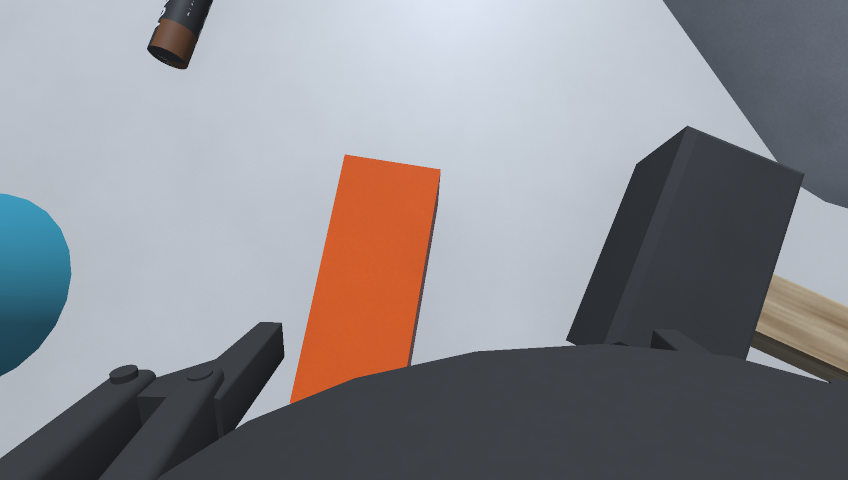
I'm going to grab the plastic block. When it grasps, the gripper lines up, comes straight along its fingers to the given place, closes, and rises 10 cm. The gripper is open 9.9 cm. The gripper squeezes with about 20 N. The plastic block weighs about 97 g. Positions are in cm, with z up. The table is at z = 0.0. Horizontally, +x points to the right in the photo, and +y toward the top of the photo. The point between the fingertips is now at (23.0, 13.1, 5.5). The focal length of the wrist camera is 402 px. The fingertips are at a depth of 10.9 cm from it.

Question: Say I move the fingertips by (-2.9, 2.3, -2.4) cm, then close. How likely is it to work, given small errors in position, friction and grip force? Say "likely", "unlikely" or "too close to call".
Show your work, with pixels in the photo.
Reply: Open fingertips: (228, 266) and (519, 271)
Their height above the table: 3.2 cm
Way in: clear.
The fingers overlap it by 1.4 cm from their tips.
Width at the pads: 3.4 cm
Once gripped, the pads press on it about 10° from head-on.
Weight: about 97 g
Center of mass: (377, 285)
The pads can hold that.
Answer: likely

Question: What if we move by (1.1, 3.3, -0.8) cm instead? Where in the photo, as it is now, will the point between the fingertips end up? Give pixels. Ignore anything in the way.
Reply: (496, 230)

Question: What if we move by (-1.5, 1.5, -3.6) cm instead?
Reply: (415, 295)
